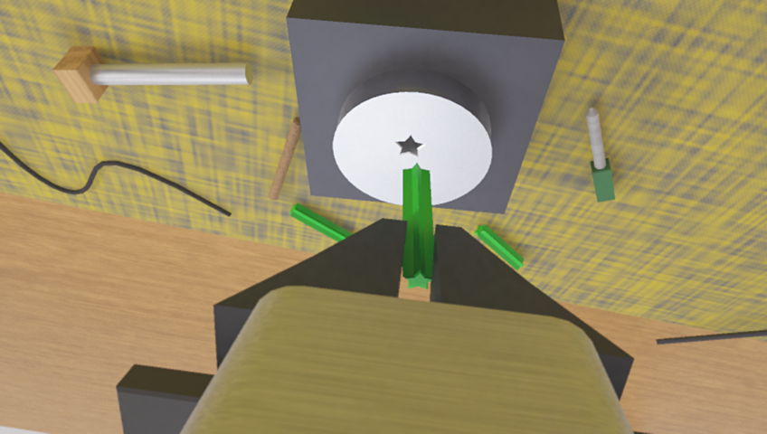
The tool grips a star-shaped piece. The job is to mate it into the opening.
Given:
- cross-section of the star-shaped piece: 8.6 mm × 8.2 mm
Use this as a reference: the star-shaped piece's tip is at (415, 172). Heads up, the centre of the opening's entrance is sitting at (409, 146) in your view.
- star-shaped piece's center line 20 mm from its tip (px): (417, 217)

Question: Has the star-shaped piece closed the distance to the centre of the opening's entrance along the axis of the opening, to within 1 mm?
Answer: no
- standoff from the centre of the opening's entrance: 27.2 mm
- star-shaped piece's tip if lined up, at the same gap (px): (403, 203)
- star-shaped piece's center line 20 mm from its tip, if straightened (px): (411, 222)
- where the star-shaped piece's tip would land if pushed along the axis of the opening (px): (421, 114)

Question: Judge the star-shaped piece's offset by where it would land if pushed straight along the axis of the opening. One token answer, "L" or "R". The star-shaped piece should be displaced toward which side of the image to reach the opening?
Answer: L

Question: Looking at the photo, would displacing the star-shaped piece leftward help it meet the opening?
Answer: Yes

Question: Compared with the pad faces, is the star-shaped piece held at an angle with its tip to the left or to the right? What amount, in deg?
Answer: 5° left

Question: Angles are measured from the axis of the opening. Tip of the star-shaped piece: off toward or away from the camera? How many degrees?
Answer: Away, 6°

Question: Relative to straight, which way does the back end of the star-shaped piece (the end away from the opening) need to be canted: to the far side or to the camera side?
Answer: Far side

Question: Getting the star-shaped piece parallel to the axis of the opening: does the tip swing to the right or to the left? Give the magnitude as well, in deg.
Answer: 4° right

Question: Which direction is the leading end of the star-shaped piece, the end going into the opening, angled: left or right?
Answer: left

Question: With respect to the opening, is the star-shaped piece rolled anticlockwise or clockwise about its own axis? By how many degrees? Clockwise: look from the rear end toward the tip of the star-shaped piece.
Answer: 0°

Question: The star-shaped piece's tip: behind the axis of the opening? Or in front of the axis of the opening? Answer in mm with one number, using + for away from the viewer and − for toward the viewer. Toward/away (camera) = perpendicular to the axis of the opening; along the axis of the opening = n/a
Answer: -15.8
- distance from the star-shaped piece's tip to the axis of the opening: 16.1 mm
